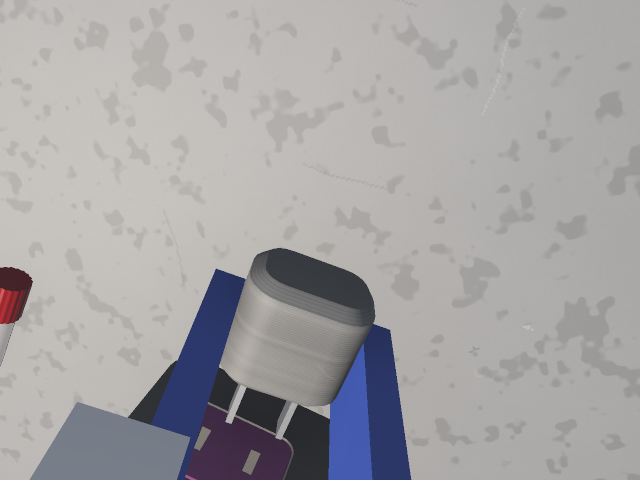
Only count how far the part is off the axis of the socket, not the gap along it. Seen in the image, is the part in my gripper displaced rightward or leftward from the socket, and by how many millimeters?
Rightward, 3.7 mm
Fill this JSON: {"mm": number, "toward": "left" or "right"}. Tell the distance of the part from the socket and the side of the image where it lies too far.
{"mm": 3.7, "toward": "right"}
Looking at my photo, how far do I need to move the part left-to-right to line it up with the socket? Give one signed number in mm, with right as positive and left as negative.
-3.7 mm
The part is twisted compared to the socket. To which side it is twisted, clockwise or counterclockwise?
Counterclockwise
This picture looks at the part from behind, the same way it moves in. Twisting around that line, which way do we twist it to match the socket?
Clockwise.
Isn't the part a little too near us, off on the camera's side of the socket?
No
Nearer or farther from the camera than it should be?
farther
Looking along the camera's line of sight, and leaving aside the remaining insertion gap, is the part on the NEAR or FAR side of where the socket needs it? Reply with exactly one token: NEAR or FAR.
FAR
